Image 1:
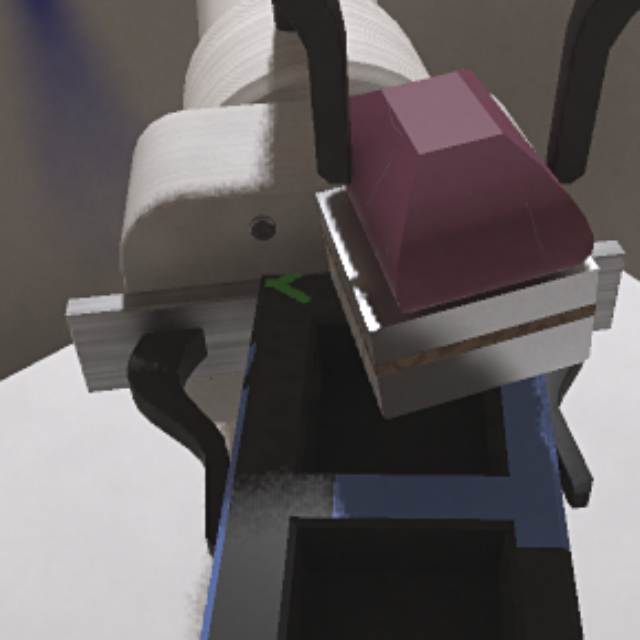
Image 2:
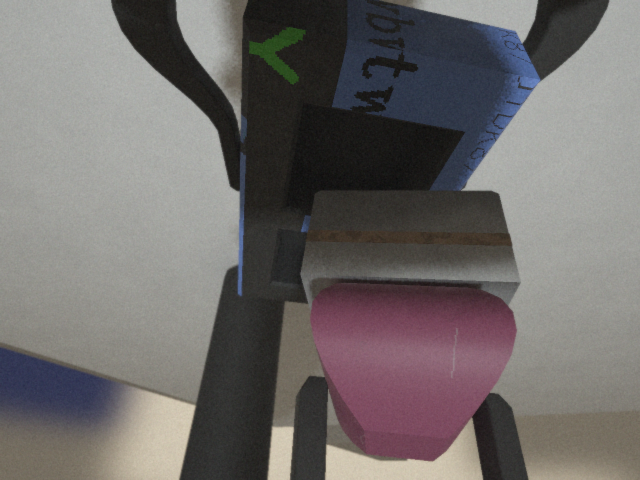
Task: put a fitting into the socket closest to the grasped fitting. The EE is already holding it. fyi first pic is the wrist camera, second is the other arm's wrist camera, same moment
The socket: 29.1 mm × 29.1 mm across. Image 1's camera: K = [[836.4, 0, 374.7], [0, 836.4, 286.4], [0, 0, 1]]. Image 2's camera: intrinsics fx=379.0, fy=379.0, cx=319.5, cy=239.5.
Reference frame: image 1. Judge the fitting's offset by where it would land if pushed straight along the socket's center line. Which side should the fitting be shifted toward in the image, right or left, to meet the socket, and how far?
Left, 7.2 mm

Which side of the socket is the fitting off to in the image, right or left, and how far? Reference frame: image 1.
Right, 7.2 mm

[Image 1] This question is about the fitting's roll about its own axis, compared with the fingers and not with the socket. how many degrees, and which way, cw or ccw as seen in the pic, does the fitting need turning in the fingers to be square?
17° cw

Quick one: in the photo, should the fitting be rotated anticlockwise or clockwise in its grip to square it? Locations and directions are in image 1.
It should be rotated clockwise in its grip.

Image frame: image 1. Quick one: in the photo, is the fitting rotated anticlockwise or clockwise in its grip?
It's rotated anticlockwise in its grip.

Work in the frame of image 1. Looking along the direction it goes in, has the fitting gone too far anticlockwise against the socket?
Yes

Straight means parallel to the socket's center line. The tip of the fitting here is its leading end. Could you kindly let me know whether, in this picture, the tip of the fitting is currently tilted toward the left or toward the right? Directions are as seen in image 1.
The tip is tilted toward the right.

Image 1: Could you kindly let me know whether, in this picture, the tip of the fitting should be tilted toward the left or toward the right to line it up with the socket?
The tip should be tilted toward the left.

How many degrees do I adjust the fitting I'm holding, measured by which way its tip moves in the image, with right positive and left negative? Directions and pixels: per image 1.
-5°

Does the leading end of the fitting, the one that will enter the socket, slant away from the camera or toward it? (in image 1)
toward

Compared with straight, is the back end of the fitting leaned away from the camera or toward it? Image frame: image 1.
Away from the camera
